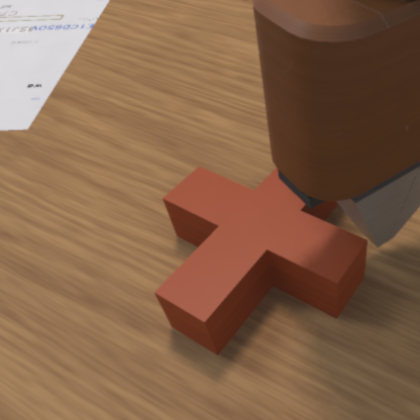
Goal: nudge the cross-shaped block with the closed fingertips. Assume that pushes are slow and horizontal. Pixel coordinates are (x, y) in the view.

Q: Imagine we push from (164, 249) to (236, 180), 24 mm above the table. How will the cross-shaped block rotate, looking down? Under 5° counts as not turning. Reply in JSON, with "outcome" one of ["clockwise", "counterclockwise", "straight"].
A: {"outcome": "clockwise"}
